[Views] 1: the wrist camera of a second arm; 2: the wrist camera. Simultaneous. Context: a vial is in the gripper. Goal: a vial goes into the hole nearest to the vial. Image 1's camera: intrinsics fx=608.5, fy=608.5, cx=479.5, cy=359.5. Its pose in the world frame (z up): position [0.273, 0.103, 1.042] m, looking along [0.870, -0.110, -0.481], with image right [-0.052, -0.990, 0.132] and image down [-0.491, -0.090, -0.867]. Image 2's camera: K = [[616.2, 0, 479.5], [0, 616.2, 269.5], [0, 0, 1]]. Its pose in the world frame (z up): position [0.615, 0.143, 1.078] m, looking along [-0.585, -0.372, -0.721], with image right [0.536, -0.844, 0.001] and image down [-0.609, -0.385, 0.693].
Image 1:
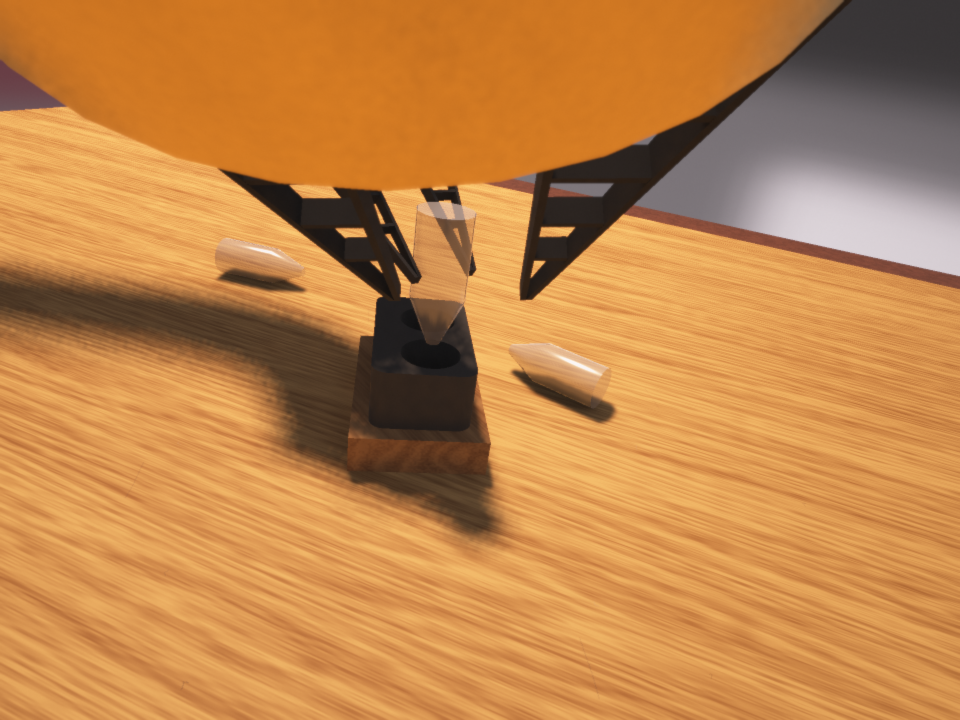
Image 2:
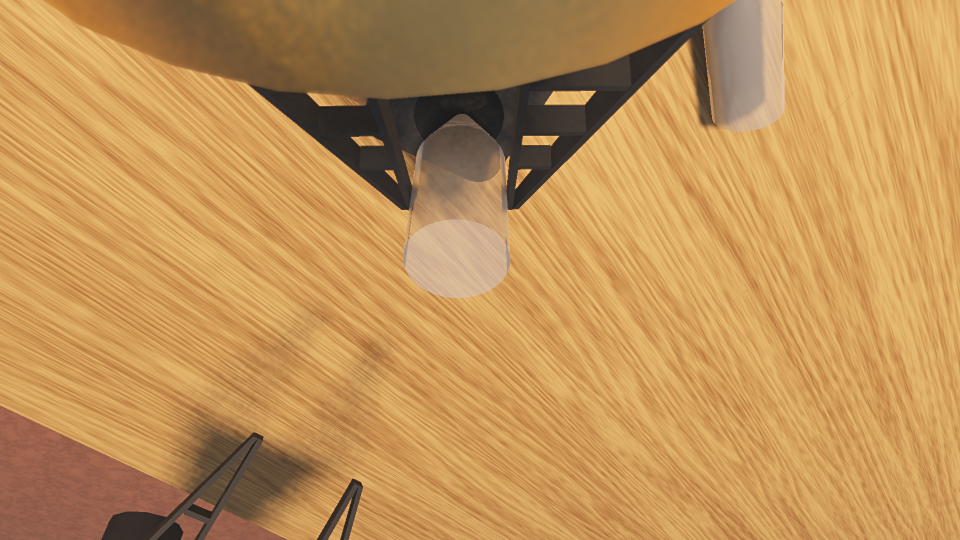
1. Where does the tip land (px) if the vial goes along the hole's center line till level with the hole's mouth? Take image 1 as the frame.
(431, 352)

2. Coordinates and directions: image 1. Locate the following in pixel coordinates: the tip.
(432, 341)

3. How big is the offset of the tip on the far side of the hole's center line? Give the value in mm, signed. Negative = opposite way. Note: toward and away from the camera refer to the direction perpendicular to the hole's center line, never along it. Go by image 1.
1.5

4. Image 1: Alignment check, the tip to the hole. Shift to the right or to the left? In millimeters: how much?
0.3 mm left

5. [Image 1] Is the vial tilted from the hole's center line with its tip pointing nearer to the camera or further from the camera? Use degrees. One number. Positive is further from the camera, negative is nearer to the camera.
0

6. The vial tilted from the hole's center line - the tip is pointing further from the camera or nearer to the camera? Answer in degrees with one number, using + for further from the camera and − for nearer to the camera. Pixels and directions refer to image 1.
0

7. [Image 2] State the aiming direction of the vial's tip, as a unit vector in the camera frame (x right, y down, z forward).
[0.00, -0.69, 0.72]

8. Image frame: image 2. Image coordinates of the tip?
(462, 123)

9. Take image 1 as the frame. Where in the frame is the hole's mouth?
(430, 353)

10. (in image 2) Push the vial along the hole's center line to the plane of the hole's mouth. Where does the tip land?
(462, 114)

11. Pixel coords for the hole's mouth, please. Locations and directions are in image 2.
(459, 117)

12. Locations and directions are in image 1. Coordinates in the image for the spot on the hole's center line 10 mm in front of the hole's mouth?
(432, 334)

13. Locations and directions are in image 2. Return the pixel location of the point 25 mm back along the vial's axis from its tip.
(460, 169)

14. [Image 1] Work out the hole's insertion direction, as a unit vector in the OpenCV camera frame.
[-0.13, 0.87, 0.48]

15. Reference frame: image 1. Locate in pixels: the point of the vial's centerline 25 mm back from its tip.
(437, 293)
